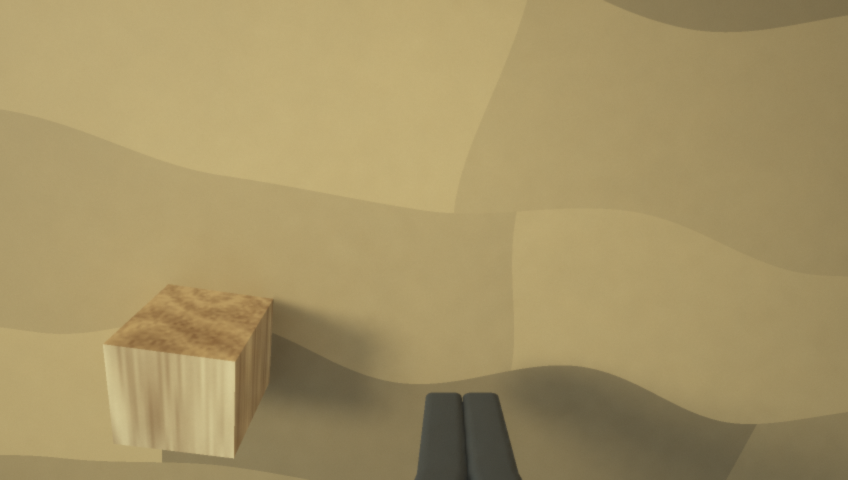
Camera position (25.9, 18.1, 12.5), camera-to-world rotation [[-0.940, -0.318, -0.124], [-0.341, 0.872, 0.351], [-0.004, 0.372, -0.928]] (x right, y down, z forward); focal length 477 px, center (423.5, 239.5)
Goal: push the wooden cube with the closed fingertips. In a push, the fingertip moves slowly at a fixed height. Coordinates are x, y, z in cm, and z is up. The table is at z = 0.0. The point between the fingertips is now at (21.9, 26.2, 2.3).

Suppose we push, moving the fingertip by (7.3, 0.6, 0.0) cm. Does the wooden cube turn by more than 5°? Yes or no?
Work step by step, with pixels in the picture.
The push goes from (461, 411) to (185, 351).
In the picture, it goes mostly left.
The center of mass is at (199, 366). Projected to the push's height, it's at (186, 383).
The push's line passes above the center of mass.
Pushing left, above the center of mass, turns it counterclockwise.
Answer: Yes
